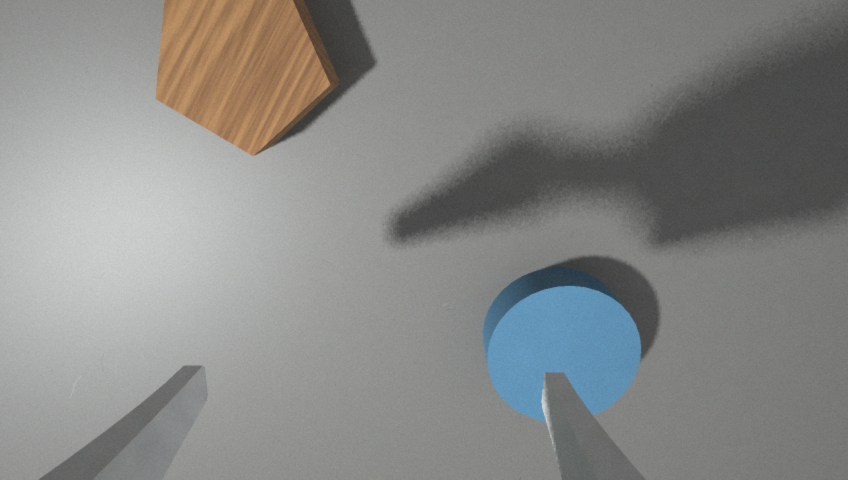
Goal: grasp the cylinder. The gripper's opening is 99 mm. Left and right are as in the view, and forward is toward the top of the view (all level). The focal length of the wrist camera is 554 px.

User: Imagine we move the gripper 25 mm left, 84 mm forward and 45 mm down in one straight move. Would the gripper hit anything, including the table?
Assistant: No.

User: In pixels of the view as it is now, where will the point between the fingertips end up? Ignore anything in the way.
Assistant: [304, 83]
